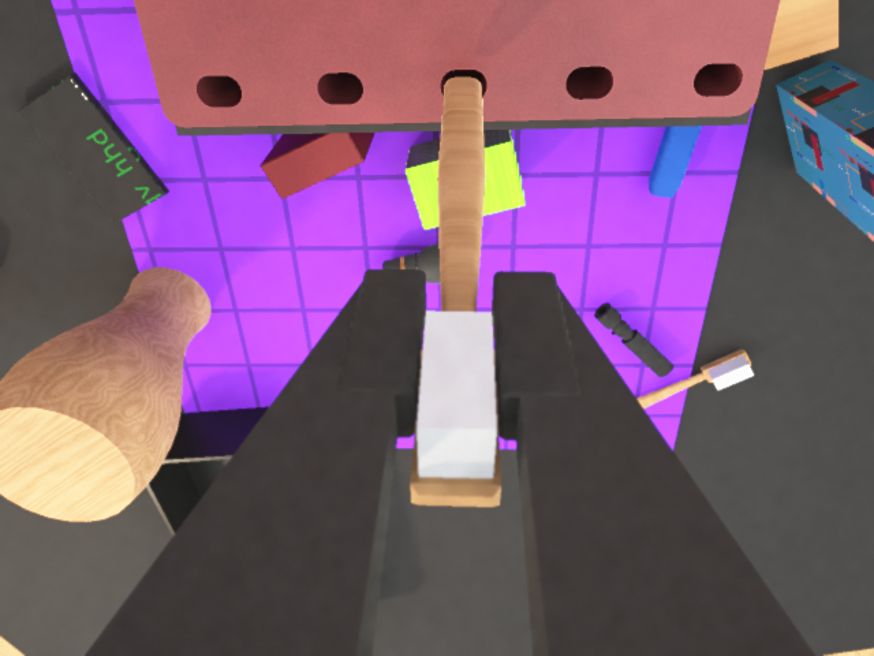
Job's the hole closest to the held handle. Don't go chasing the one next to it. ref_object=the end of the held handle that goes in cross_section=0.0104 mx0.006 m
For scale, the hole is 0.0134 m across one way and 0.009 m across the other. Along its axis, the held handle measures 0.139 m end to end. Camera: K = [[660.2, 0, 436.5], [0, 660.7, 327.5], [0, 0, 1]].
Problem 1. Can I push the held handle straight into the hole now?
No. Swing the held handle's tail end 6° toward the top of the picture, pivoting on its leading end. Shift the held handle 0.002 m toward the bottom of the picture. Then push it straight in.
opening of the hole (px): (463, 86)
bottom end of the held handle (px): (463, 83)
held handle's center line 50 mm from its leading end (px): (461, 165)
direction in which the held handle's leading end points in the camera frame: [0.04, -0.65, 0.76]
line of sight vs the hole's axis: 14°

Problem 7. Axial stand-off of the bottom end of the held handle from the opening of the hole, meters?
Can't tell exactly from nearly end-on: roughly 0.000 to 0.016 m. A side view would help.
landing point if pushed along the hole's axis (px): (463, 79)
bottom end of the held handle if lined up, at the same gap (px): (463, 90)
